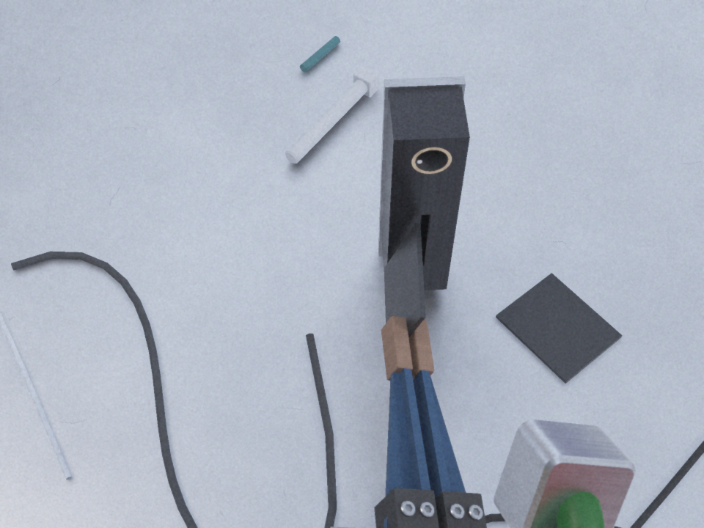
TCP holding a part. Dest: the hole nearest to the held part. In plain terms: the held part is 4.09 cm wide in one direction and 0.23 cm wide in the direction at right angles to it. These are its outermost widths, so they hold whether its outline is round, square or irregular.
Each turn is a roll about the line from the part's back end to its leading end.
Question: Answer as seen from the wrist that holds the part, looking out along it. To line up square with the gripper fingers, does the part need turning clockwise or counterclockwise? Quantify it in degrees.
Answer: clockwise, 2°
